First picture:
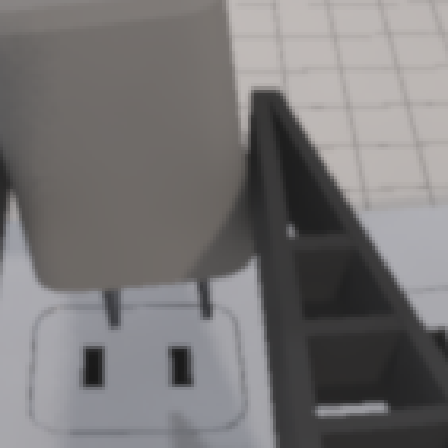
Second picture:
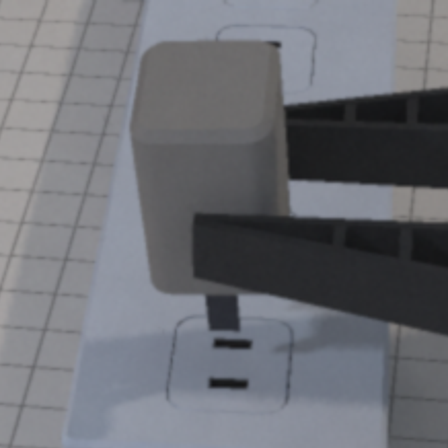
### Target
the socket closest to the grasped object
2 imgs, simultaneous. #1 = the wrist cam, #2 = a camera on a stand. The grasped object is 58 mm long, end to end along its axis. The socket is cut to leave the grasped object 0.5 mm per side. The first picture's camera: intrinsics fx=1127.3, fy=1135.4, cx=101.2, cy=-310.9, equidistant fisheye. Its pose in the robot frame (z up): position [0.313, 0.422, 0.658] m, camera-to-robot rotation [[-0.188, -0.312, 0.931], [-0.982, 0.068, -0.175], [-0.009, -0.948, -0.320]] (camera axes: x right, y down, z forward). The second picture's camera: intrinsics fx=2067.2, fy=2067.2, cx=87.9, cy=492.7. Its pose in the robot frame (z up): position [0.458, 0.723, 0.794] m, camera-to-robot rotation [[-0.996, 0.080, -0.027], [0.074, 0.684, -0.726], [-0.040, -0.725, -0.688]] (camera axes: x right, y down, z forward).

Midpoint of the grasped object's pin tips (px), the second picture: (227, 306)
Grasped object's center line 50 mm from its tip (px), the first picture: (107, 14)
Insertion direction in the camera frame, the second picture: [0.04, 0.73, 0.69]
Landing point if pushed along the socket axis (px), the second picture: (227, 353)
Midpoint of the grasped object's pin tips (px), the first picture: (161, 310)
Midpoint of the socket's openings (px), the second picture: (230, 363)
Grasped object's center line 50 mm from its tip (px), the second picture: (208, 119)
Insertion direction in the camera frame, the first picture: [0.01, 0.95, 0.32]
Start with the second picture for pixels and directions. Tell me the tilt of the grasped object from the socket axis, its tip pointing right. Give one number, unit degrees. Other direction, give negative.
+4
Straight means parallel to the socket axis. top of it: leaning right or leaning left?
left
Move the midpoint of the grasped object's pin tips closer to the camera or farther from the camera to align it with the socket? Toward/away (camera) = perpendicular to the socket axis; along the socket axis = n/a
Closer
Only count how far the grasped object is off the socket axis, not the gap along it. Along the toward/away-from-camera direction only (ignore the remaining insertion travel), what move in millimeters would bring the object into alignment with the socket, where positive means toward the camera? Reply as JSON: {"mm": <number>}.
{"mm": 3.3}
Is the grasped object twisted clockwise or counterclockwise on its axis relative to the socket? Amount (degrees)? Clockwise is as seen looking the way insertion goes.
Clockwise, 1 deg
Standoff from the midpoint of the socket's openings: 12.2 mm
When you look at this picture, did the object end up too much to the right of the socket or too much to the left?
left
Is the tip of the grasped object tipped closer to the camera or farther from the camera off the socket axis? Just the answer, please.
Farther
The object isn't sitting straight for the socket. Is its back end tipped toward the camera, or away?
Toward
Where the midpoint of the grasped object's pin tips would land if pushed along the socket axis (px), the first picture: (159, 361)
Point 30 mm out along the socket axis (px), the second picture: (231, 245)
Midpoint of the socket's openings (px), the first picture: (137, 366)
